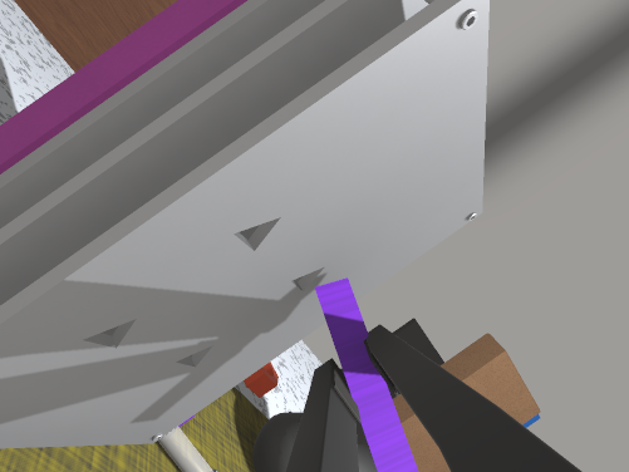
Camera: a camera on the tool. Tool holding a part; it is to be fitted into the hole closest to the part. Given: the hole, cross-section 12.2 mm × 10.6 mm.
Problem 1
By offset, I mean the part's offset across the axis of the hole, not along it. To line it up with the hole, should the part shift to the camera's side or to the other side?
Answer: the camera's side
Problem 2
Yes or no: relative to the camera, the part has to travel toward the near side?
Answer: Yes
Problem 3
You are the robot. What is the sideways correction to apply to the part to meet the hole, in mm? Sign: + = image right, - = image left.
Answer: -5 mm
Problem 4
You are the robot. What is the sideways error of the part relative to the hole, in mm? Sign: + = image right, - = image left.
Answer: +5 mm
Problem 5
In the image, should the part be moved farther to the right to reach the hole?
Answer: No
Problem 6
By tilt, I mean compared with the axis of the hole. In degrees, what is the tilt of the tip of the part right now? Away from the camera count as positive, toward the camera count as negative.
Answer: -13°
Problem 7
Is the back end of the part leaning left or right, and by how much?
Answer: Left, 13°
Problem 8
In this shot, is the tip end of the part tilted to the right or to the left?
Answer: It's tilted to the right.
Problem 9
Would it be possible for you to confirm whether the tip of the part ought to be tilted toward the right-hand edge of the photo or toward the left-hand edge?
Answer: It ought to be tilted toward the left-hand edge.
